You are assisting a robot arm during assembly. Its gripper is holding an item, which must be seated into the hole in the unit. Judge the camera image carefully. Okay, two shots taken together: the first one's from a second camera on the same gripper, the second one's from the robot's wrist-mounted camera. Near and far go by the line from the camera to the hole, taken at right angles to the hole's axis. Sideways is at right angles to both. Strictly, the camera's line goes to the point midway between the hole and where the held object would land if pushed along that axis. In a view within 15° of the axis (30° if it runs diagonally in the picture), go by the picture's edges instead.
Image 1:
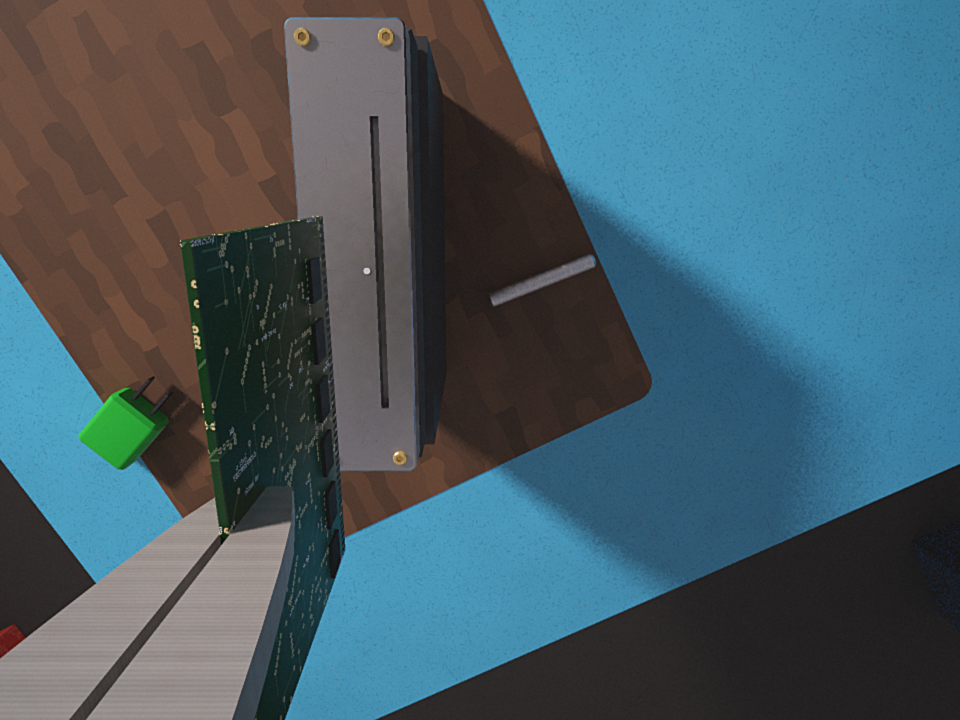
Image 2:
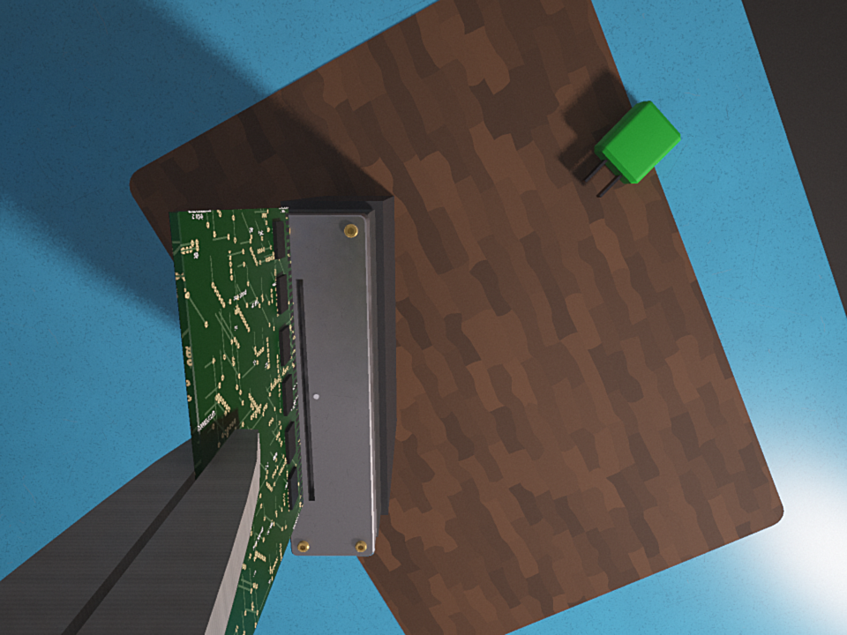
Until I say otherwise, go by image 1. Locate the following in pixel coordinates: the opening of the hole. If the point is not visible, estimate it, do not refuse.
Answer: (379, 270)
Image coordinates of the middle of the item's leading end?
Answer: (332, 396)
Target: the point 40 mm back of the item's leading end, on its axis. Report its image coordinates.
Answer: (285, 464)
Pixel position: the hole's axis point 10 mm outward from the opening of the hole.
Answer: (374, 274)
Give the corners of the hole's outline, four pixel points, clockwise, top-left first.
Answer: (369, 120), (378, 120), (389, 404), (381, 404)
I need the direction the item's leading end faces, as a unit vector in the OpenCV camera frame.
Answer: [0.00, -0.28, 0.96]
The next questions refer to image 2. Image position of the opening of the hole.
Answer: (305, 396)
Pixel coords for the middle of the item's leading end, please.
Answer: (293, 364)
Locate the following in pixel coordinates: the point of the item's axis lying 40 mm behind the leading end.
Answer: (252, 417)
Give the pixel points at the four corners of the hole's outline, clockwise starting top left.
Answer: (295, 282), (303, 282), (314, 498), (308, 498)
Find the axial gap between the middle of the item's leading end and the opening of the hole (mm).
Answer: 43.4 mm
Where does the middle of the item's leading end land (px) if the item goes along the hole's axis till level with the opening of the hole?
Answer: (320, 326)
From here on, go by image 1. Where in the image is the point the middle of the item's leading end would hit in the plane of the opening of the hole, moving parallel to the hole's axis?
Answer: (362, 356)
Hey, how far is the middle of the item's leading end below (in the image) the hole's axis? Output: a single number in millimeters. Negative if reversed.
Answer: 28.1
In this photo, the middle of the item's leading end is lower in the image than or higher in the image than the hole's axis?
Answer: Lower
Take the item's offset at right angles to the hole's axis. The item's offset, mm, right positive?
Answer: -6.9 mm
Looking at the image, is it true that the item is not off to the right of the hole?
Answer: Yes
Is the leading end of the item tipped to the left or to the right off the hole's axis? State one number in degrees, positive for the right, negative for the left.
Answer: 0.0
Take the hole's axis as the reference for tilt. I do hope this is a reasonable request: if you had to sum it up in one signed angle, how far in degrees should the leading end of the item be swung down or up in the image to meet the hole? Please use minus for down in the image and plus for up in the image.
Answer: -1.9°
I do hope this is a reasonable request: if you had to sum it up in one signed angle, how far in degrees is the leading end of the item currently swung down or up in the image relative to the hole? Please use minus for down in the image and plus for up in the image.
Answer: +1.9°
